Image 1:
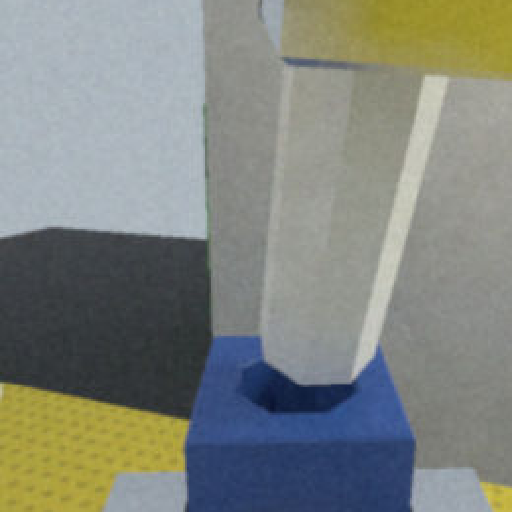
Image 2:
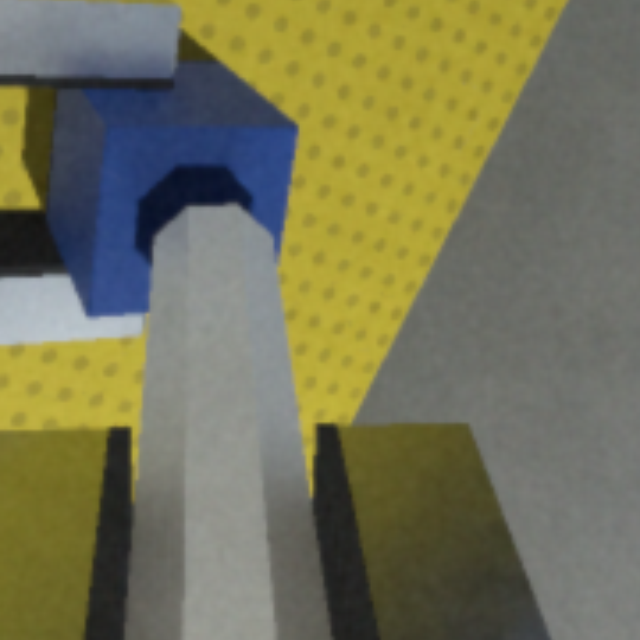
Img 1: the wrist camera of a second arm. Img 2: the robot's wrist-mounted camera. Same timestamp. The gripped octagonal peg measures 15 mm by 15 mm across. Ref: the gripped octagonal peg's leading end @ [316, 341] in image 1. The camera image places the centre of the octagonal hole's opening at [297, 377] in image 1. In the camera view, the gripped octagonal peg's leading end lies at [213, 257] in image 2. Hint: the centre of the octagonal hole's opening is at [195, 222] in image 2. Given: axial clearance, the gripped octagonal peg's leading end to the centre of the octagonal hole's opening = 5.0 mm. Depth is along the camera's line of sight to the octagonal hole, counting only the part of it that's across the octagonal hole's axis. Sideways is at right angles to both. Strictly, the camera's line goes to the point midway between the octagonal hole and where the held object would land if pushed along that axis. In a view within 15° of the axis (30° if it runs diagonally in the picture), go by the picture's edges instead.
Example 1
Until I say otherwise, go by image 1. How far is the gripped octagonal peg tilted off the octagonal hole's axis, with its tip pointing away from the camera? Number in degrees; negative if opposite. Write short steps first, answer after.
If it were straight, the gripped octagonal peg would be seen about 63° from end-on
It's seen about 46° from end-on
Its tail end leans 63 - 46 = 17° towards the camera, so its tip points away from the camera
=> 17

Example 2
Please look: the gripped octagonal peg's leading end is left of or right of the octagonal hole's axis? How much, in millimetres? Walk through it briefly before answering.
Tip at [316, 341], octagonal hole at [297, 377]
Gap along the axis ≈ 5.0 mm
Pushed straight in, it lands at [315, 373]
Its miss has a component of 18.0 px right
Scale that way ≈ 7.14 px/mm
Offset = 18.0 / 7.14 = 2.5 mm
=> right, 2.5 mm

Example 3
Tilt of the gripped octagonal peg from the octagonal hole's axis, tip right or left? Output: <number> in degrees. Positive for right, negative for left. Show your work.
Tip at [316, 341]
30 mm back along its center line: [351, 138]
If it were straight, that would be at [319, 117]
The difference has a component of 29.1 px right
At about 8.78 px/mm, that's 29.1 / 8.78 = 3.3 mm
Its tail end leans asin(3.3 / 30) = 6° that way, so its tip points left
=> -6

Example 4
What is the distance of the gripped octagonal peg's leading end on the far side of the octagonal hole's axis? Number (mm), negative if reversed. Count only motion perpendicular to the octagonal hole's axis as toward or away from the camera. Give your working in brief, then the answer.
Image 1: tip at [316, 341], octagonal hole at [297, 377]
Image 2: tip at [213, 257], octagonal hole at [195, 222]
Let g be the gap along the axis, d the offset away from image 1's camera, and s the offset to the right in image 1
s ≈ 2.5 mm
In image 1 it looks 4.9 mm out along the axis: 0.86 g + 0.51 d - 0.01 s = 4.9
In image 2 it looks -0.8 mm across the axis (right is positive): 0.74 d - 0.67 s = -0.8
Solving: g = 5.0 mm, d = 1.2 mm
=> 1.2
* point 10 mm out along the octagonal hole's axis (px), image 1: [297, 311]
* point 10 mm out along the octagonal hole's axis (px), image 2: [221, 257]
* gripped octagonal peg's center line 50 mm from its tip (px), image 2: [225, 605]
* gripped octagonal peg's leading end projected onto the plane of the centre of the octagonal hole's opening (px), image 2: [200, 239]
